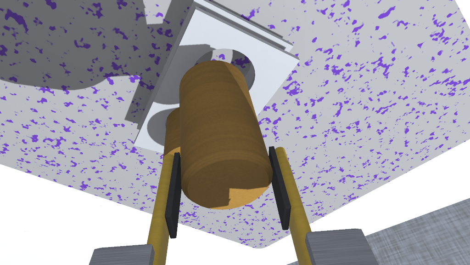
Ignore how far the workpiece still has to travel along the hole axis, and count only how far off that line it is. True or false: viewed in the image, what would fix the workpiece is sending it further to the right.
True
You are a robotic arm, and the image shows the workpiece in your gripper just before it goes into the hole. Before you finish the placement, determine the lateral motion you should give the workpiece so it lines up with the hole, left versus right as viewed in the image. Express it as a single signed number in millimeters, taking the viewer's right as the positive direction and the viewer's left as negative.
+5.7 mm
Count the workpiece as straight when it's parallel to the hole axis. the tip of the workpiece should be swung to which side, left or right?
right
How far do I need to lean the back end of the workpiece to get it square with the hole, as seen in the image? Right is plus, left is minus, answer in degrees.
-3°
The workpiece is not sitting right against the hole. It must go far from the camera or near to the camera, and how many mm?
Far from the camera, by 3.3 mm.
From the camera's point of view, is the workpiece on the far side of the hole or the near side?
The near side
